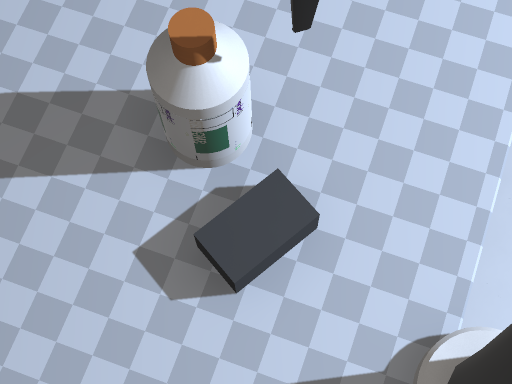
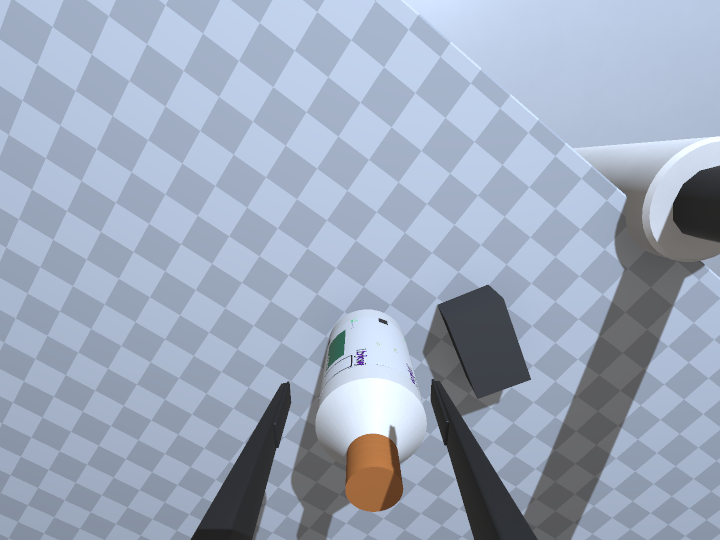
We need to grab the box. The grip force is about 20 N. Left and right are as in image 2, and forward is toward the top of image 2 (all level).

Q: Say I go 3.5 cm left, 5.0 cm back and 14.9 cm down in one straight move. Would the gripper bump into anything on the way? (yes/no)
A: yes
